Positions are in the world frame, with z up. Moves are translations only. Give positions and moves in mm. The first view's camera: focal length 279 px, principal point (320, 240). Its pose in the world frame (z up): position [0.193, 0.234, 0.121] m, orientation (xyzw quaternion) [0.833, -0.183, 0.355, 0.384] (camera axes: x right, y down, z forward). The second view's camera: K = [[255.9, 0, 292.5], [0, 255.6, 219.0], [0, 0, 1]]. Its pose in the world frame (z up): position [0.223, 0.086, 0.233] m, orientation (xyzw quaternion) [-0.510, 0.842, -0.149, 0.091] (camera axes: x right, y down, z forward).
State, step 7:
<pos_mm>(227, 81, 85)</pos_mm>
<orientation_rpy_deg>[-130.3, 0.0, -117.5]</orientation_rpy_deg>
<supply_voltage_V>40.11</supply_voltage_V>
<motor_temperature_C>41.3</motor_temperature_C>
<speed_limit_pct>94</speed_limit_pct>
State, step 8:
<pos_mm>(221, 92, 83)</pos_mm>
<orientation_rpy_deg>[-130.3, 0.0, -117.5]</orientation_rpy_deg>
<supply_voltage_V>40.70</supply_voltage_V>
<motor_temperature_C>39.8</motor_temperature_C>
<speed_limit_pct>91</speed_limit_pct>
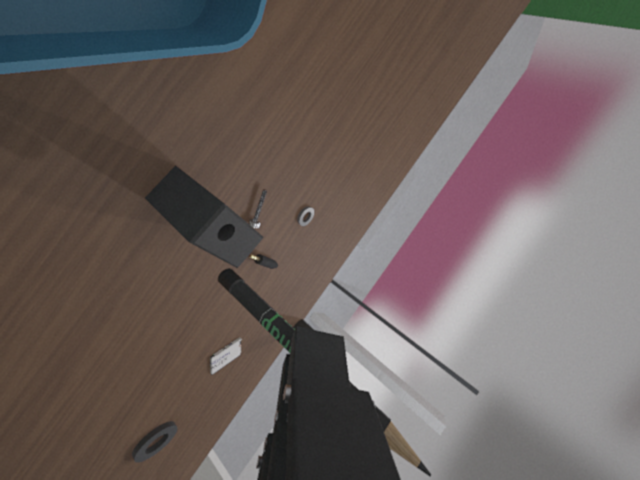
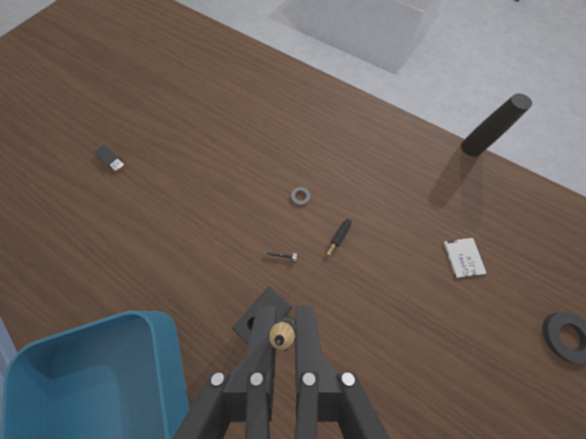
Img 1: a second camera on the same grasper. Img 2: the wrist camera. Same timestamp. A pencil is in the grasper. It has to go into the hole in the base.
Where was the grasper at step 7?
(227, 81, 85)

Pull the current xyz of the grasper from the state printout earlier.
(221, 92, 83)
